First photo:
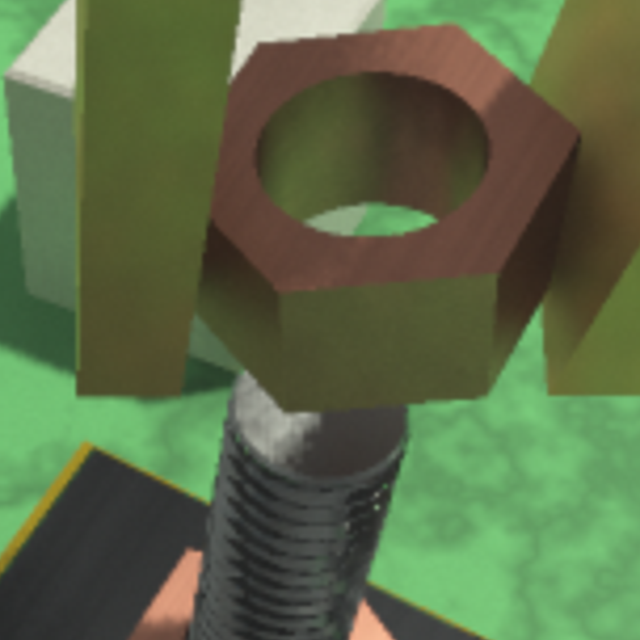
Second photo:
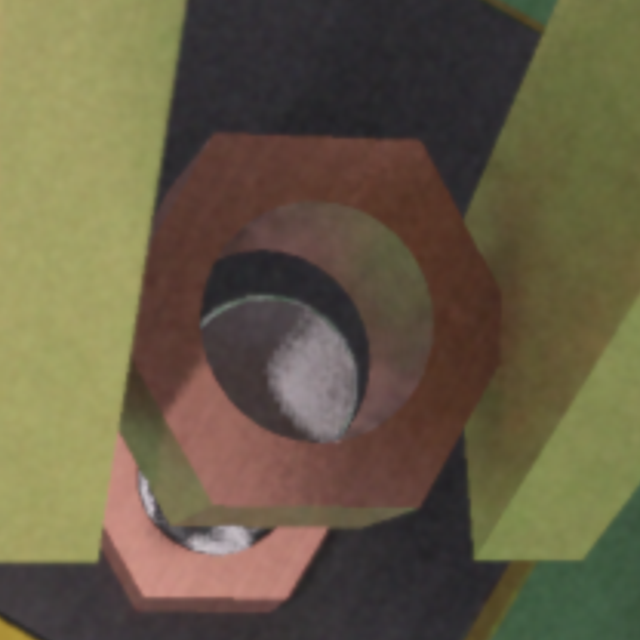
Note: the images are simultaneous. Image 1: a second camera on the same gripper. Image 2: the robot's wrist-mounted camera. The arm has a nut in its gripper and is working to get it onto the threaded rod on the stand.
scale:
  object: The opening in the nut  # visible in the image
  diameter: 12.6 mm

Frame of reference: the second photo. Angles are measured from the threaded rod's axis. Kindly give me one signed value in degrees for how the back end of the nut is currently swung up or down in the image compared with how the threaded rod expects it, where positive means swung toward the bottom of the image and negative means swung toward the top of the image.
+2°
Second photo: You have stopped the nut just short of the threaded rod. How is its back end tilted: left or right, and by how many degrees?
Right, 9°
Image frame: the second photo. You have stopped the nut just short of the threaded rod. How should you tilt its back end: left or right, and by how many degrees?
Left, 9°
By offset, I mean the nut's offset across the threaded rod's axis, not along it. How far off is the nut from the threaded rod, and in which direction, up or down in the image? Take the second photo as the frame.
1 mm down
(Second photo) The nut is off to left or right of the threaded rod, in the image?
Left
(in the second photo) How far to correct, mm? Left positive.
-1 mm
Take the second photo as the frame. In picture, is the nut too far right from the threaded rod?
No
